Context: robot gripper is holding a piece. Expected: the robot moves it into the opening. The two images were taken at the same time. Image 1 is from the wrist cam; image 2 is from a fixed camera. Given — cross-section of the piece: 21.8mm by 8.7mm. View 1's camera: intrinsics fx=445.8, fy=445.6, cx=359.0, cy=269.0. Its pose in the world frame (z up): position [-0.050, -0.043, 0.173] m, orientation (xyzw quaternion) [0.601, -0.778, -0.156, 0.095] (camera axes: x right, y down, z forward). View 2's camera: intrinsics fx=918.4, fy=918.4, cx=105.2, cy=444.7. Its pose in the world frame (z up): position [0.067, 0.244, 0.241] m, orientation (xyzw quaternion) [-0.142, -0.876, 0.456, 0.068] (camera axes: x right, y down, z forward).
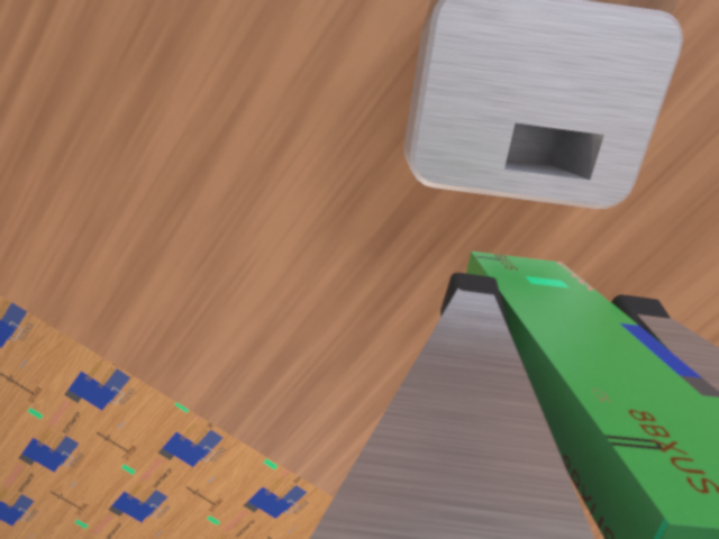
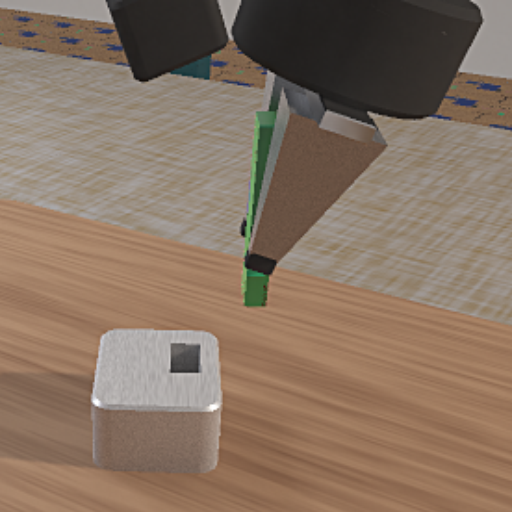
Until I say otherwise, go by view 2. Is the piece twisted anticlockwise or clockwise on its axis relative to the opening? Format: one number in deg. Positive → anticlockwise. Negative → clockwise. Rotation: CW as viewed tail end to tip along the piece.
0
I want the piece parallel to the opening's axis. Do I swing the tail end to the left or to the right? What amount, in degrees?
0 deg
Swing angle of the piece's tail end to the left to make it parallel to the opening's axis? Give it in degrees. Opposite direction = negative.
0
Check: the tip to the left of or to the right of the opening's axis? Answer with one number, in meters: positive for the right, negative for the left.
0.0272
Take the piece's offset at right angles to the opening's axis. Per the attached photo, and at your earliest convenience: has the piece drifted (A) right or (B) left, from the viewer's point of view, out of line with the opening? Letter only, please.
A
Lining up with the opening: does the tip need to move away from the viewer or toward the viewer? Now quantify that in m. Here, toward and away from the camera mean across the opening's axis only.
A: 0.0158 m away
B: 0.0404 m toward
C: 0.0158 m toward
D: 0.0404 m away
A
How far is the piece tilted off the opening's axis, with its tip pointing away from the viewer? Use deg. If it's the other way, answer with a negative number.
-3
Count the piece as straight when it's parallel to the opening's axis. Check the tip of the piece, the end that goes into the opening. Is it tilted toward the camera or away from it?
Toward the camera
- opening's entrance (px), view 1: (553, 152)
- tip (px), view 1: (511, 273)
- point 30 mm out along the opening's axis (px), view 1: (599, 166)
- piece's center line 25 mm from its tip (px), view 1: (555, 324)
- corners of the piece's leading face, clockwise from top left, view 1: (470, 251), (561, 262), (551, 295), (463, 285)
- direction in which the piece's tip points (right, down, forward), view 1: [-0.01, -0.37, 0.93]
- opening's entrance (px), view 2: (185, 357)
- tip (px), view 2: (253, 295)
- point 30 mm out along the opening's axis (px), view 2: (188, 297)
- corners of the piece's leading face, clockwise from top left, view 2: (241, 285), (262, 285), (265, 307), (244, 306)
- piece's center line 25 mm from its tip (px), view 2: (258, 237)
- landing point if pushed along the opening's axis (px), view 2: (245, 379)
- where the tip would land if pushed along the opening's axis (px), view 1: (477, 228)
